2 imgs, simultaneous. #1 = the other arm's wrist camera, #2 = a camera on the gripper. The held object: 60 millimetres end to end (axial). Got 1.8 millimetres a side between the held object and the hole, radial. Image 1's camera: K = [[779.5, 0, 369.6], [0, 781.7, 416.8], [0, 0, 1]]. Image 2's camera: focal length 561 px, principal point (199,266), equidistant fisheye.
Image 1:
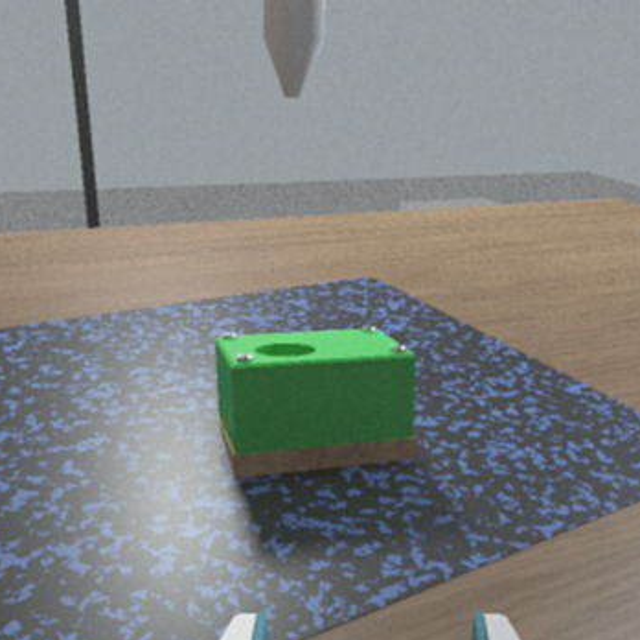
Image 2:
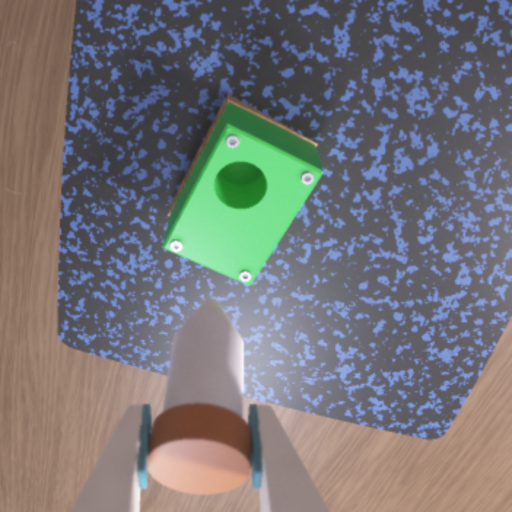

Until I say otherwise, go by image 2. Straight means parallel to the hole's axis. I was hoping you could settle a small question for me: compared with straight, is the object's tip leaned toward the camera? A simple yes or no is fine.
Yes
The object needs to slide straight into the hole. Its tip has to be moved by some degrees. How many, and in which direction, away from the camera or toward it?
3 degrees, away from the camera.
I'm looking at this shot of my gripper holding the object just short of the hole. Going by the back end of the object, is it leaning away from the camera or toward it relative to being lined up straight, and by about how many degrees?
Away from the camera, 3°
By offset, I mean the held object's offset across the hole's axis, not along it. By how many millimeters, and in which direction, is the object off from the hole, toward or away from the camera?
1.4 mm toward the camera
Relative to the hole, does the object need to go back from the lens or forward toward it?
Back from the lens, 1.4 mm.
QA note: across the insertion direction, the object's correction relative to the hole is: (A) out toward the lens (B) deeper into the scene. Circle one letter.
B
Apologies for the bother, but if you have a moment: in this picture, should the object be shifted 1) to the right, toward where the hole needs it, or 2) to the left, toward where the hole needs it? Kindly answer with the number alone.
1
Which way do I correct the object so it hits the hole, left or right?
right
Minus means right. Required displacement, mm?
-8.7 mm
